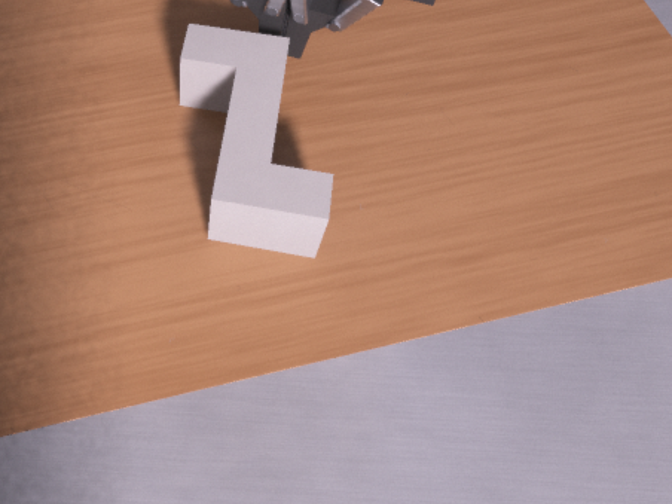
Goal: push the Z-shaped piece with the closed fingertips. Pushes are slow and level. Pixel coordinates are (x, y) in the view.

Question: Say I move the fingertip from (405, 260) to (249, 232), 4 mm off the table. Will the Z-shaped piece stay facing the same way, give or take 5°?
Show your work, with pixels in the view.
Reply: In the view, it goes mostly left.
The center of mass is at (249, 136). Projected to the push's height, it's at (247, 152).
The push's line passes below the center of mass.
Pushing left, below the center of mass, turns it clockwise.
Answer: No
